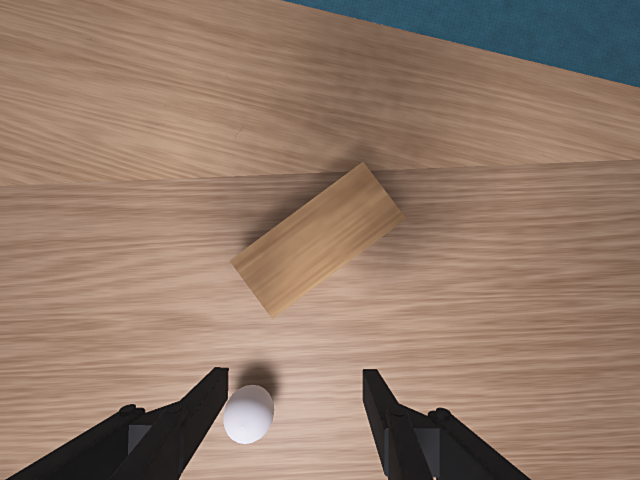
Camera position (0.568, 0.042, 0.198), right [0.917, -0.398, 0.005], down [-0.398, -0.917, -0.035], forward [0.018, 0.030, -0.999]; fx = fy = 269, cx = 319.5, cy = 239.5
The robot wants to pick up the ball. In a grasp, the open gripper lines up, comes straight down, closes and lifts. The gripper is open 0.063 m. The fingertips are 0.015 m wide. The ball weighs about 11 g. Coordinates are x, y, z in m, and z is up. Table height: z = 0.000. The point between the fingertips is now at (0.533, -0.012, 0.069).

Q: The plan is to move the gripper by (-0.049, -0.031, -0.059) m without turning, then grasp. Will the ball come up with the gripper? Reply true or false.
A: true

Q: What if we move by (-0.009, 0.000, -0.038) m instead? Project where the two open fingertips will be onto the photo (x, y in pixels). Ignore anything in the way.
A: (236, 358) and (339, 359)

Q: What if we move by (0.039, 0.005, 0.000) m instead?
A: (299, 339) and (433, 341)

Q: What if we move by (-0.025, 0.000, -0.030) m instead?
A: (205, 375) and (314, 377)

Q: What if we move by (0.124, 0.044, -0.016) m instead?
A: (418, 200) and (534, 202)

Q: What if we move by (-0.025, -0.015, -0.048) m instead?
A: (227, 384) and (325, 385)

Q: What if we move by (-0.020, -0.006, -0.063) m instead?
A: (235, 357) and (325, 358)

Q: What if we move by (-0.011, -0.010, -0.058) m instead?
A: (247, 362) and (339, 363)
